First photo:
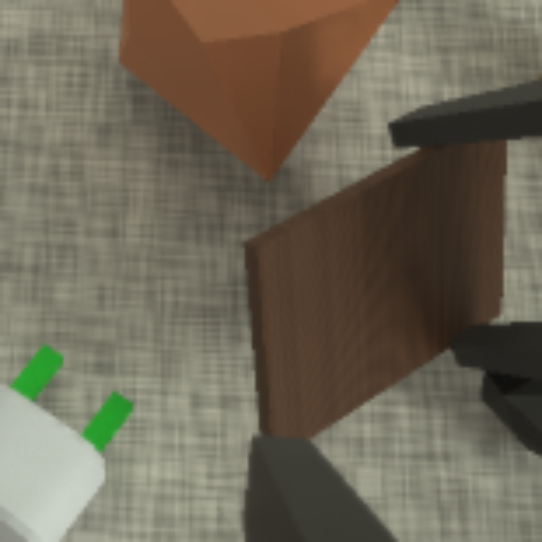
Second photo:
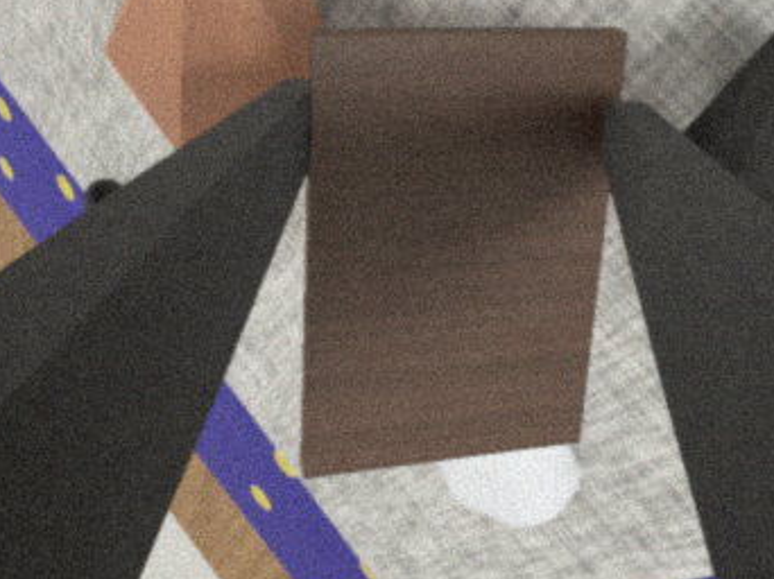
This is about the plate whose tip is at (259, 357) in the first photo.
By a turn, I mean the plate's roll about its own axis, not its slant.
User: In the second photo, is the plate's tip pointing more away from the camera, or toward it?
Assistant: Away
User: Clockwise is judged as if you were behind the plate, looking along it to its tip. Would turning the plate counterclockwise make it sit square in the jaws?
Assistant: No
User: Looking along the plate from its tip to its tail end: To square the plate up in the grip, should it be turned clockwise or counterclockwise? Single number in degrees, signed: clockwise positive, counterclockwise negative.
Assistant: -18
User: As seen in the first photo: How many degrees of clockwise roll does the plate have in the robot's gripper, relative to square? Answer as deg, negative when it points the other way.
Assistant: 18
